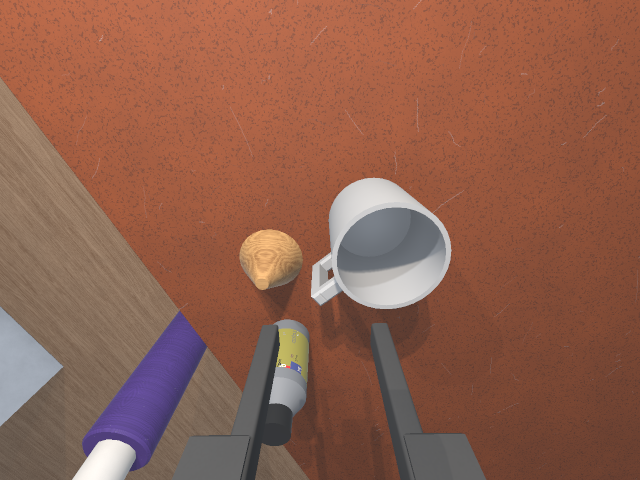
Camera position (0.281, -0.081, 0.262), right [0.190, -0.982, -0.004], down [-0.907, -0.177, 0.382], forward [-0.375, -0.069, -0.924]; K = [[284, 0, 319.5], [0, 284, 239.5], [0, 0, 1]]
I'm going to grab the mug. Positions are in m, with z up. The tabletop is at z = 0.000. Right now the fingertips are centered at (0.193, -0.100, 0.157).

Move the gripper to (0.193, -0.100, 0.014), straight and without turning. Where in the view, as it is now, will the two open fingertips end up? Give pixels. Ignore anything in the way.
(300, 227) and (345, 226)

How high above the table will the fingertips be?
0.014 m

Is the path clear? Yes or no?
No

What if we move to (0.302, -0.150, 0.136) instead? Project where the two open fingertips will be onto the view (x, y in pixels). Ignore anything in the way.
(445, 104) and (551, 101)

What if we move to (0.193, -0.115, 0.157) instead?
(310, 338) and (400, 337)
